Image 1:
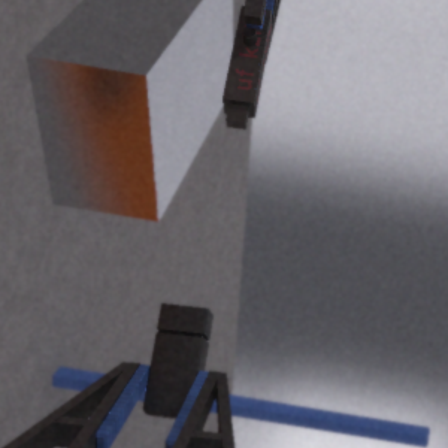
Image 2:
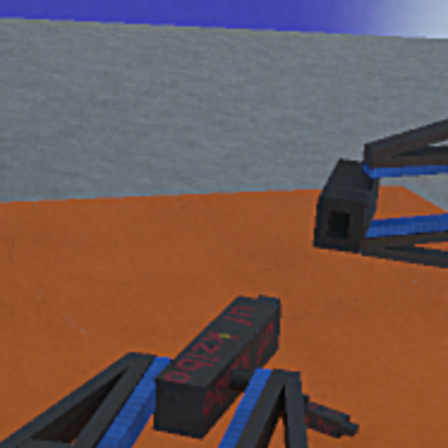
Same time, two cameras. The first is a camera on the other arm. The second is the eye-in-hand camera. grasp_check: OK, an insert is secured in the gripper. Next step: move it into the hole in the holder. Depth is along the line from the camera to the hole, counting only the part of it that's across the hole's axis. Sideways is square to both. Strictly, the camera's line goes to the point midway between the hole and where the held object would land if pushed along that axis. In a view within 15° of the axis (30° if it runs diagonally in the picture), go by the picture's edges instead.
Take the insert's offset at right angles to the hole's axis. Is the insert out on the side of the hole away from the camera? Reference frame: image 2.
No
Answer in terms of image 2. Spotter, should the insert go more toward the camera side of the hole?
No
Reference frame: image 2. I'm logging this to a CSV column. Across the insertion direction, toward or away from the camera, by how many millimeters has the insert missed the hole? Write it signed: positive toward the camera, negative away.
2.1
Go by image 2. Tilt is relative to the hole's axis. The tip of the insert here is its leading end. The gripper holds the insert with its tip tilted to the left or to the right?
The tip is tilted to the right.
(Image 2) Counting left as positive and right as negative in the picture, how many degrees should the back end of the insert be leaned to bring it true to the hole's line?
-8.0°
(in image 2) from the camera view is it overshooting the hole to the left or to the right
to the left
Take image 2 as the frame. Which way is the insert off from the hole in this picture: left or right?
left
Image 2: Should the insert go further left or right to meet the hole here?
right
